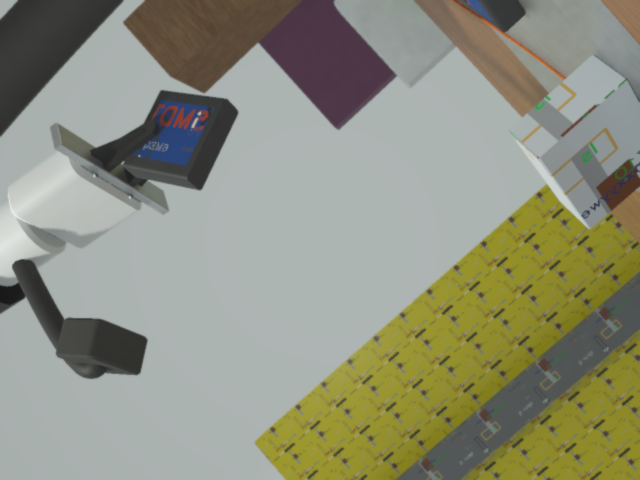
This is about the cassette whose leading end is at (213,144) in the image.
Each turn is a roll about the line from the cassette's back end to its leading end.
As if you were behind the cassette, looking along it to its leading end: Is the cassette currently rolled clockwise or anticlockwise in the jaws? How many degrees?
Anticlockwise, 5.2 deg
